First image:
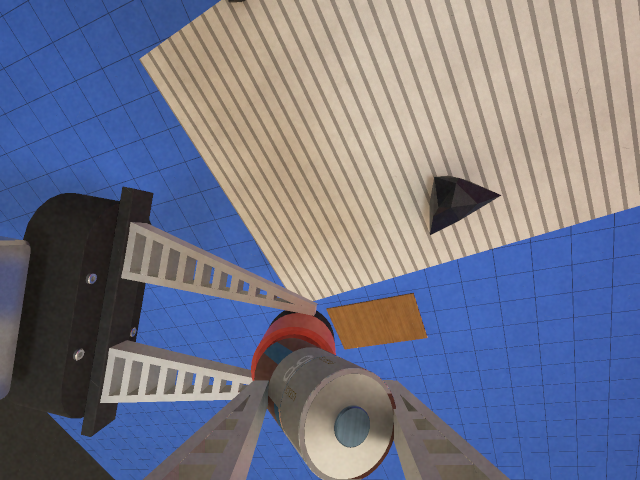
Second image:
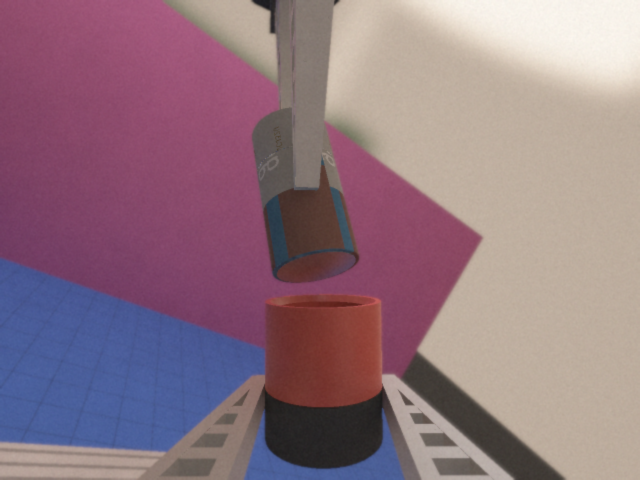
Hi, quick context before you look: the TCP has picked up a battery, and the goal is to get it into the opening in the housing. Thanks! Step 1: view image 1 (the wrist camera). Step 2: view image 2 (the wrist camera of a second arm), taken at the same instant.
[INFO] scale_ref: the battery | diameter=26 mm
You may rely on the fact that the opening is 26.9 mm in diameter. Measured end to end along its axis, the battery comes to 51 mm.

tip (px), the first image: (289, 374)
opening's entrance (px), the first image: (294, 369)
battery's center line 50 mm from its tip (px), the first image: (351, 425)
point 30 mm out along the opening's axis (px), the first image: (285, 407)
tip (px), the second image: (316, 268)
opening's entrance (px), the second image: (322, 300)
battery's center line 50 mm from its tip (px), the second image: (289, 134)
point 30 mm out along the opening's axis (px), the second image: (322, 199)
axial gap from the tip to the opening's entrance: 9.4 mm
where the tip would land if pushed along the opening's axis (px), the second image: (316, 300)
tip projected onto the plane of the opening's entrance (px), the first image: (291, 364)

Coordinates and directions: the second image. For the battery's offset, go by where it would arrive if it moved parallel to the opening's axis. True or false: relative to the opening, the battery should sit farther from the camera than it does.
True

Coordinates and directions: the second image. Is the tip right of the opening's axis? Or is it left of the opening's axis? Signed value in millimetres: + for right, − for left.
-1.7

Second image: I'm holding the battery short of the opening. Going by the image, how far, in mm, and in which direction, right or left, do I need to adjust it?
1.7 mm, right

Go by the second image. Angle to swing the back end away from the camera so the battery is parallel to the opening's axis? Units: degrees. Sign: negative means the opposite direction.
-21.1

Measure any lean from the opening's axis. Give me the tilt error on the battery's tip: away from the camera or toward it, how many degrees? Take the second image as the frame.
Toward the camera, 21.1°

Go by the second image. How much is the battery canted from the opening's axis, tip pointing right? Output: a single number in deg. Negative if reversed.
+10.8

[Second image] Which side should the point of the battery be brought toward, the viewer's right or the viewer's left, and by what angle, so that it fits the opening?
The viewer's left, 10.8°

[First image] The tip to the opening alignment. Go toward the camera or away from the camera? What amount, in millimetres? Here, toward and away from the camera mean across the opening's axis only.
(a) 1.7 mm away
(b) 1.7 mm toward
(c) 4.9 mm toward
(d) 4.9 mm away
a

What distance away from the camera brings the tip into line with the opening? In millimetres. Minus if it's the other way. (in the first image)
+1.7
